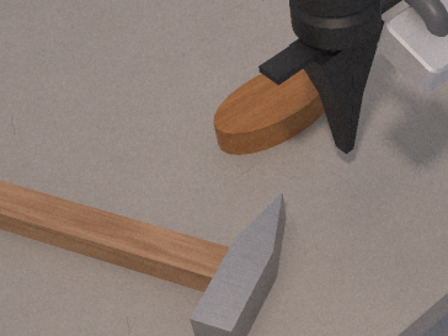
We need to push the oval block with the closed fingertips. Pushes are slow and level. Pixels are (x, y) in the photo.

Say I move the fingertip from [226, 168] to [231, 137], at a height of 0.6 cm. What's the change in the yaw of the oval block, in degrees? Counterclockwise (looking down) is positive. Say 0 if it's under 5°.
-14
